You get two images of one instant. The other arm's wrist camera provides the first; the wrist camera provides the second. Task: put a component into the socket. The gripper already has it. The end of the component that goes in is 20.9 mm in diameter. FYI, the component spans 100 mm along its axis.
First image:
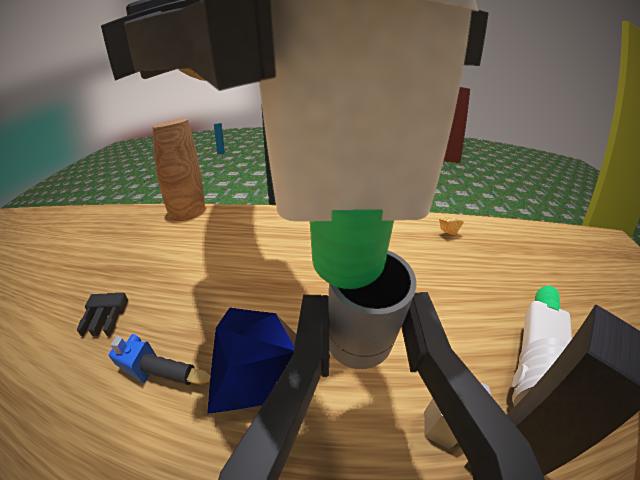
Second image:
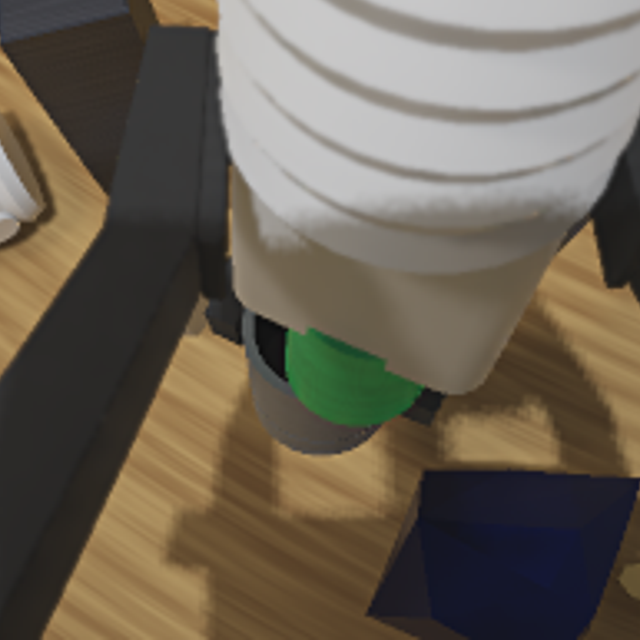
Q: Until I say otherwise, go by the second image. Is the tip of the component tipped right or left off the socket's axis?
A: Left
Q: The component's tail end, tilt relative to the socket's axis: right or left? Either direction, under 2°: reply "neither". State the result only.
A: Right
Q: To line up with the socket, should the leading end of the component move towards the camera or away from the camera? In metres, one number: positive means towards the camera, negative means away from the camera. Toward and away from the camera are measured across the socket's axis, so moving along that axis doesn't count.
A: -0.007
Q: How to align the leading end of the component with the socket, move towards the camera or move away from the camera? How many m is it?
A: Away, 0.007 m
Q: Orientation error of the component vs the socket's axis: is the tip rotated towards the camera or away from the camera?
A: Towards
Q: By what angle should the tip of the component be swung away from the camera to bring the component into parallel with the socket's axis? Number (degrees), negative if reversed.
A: 4
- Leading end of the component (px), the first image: (348, 260)
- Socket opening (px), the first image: (373, 277)
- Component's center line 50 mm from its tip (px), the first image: (358, 82)
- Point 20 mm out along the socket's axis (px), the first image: (383, 222)
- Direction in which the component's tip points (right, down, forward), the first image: [0.02, 0.69, 0.73]
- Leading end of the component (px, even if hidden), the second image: (356, 363)
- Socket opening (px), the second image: (325, 325)
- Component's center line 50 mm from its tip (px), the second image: (401, 187)
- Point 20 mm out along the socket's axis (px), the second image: (328, 274)
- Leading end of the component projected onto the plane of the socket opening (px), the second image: (355, 368)
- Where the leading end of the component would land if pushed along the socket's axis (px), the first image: (347, 265)
